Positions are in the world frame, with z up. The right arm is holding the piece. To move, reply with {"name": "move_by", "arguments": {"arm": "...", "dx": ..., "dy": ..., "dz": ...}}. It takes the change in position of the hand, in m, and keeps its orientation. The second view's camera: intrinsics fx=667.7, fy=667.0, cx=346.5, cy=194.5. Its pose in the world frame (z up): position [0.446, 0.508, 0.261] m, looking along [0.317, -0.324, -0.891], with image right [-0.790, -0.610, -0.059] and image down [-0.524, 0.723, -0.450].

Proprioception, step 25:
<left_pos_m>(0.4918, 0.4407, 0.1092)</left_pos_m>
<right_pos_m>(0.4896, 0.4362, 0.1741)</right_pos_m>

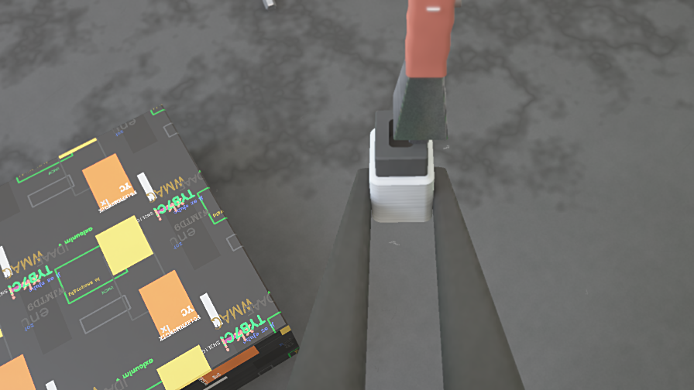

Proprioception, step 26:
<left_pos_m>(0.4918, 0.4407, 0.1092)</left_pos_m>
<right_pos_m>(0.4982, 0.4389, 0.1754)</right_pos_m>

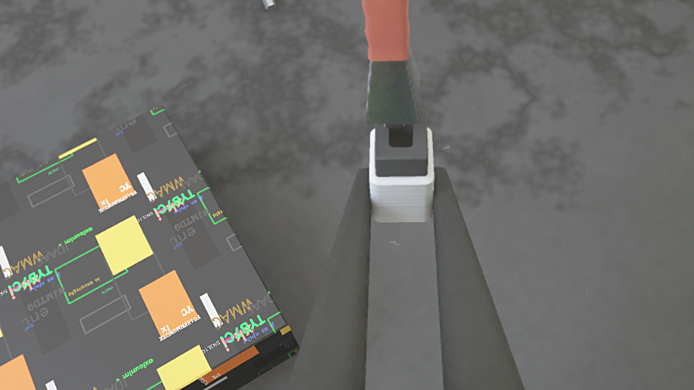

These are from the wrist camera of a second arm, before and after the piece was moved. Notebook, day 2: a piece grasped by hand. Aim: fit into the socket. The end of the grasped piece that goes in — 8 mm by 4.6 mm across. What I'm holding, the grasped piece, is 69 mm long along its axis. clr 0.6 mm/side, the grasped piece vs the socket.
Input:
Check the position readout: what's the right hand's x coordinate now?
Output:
0.4982 m
